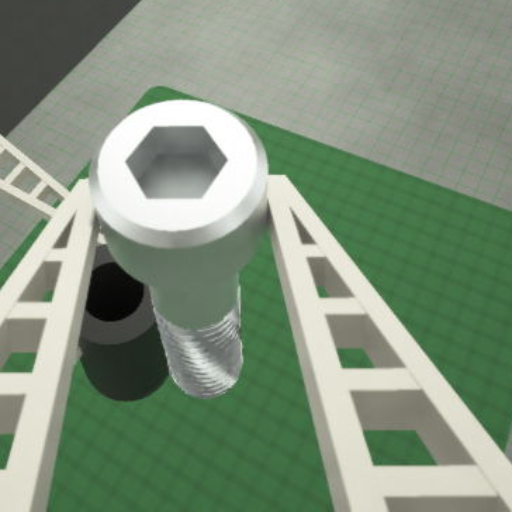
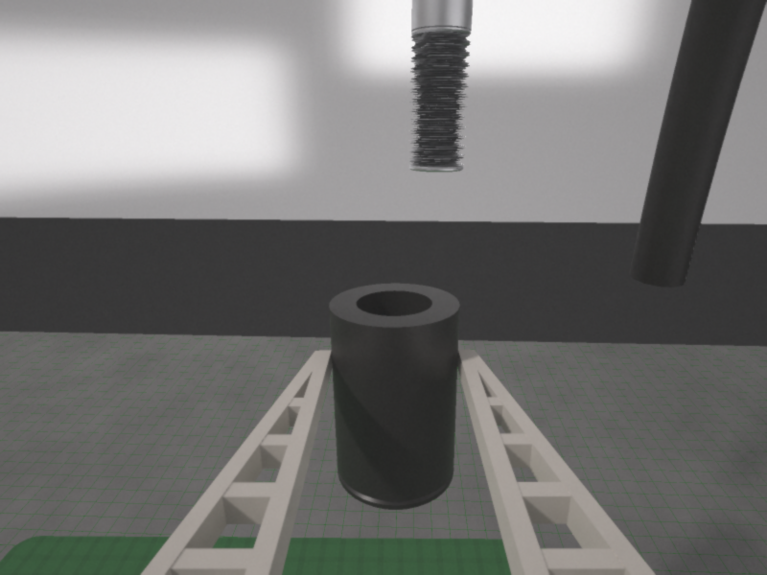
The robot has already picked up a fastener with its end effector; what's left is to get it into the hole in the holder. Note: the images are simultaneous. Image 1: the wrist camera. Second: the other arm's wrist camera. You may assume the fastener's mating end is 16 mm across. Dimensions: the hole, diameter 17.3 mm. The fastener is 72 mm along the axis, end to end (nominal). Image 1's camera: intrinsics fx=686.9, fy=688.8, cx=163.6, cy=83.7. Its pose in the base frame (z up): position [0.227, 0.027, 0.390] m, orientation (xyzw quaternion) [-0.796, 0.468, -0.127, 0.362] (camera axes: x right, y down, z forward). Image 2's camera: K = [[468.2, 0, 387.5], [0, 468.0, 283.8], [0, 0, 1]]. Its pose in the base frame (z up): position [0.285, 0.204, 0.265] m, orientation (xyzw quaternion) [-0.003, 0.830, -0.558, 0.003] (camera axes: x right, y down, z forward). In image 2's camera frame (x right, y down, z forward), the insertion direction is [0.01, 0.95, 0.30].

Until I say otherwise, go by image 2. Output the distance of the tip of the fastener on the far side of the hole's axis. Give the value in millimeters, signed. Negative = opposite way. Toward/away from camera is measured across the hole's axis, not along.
37.0
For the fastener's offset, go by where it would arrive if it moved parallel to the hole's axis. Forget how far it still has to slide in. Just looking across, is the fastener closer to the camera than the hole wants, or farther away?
farther away
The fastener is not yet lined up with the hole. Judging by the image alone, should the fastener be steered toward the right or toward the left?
Toward the left
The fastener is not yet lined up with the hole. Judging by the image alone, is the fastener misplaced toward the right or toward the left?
Toward the right
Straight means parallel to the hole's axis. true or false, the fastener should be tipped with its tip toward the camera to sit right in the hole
true
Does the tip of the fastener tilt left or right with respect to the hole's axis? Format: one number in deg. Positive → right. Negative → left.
-1
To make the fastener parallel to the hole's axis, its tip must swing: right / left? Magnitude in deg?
Right, 1 degree
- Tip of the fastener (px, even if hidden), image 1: (205, 361)
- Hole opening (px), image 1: (112, 290)
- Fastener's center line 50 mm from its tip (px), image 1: (188, 242)
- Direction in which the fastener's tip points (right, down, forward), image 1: [0.10, 0.67, 0.73]
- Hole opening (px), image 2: (394, 302)
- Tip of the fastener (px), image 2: (435, 169)
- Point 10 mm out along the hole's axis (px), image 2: (393, 259)
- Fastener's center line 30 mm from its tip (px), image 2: (440, 52)
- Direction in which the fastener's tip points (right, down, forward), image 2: [0.00, 0.94, 0.33]
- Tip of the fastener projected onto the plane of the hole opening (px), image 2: (434, 261)
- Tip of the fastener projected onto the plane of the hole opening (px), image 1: (207, 403)
